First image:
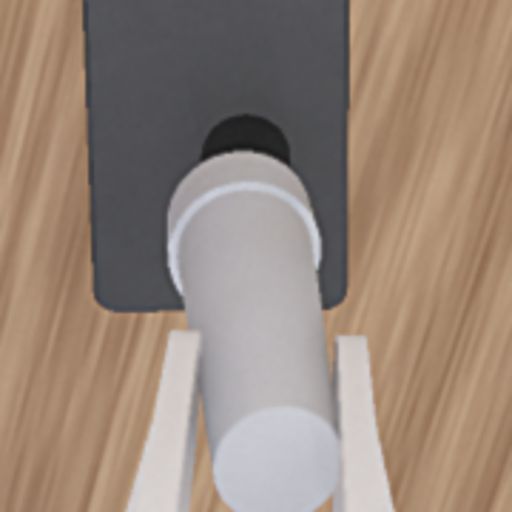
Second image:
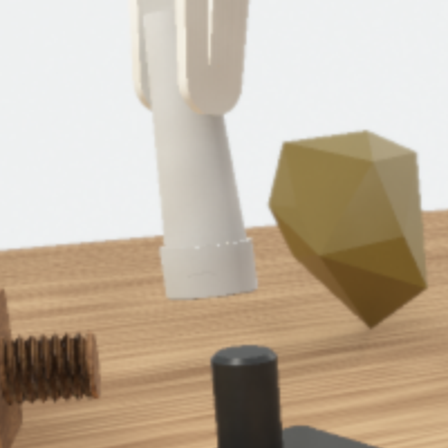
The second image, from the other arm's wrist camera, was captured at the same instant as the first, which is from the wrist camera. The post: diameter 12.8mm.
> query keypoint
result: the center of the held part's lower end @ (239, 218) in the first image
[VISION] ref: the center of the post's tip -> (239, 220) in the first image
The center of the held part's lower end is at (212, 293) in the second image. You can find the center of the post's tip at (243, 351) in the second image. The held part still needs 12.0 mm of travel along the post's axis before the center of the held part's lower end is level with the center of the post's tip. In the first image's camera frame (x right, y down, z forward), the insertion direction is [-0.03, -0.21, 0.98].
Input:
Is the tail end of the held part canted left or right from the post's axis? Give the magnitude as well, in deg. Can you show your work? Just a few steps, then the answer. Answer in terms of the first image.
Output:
Leading end at (239, 218)
30 mm back along its center line: (260, 348)
If it were straight, that would be at (226, 348)
The difference has a component of 33.2 px right
At about 10.42 px/mm, that's 33.2 / 10.42 = 3.2 mm
Its tail end leans asin(3.2 / 30) = 6° that way, so its leading end points left
Answer: Right, 6 degrees
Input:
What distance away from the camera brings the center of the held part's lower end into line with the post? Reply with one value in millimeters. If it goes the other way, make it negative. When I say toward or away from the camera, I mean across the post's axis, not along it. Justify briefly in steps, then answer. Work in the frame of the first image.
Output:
The first image: leading end at (239, 218), post at (239, 220)
The second image: leading end at (212, 293), post at (243, 351)
Let g be the gap along the axis, d the offset away from the first image's camera, and s the offset to the right in the first image
s ≈ 0.0 mm
In the first image it looks -0.2 mm out along the axis: 0.41 g + 0.91 d = -0.2
In the second image it looks 11.0 mm out along the axis: 0.97 g + 0.12 d + 0.2 s = 11.0
Solving: g = 12.0 mm, d = -5.6 mm
Answer: 5.6
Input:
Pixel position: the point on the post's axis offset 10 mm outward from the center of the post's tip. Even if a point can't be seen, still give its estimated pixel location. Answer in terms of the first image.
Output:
(236, 255)
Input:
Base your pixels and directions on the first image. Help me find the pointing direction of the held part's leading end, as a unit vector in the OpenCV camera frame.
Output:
[-0.14, -0.22, 0.97]
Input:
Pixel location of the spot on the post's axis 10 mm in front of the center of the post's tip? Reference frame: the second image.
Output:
(239, 300)
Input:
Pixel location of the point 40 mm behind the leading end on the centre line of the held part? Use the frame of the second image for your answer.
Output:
(181, 67)
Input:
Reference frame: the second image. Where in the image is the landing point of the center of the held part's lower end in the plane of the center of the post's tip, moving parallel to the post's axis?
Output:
(218, 356)
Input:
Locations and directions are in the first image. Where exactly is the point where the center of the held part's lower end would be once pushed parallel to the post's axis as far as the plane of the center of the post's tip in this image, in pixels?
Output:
(243, 179)
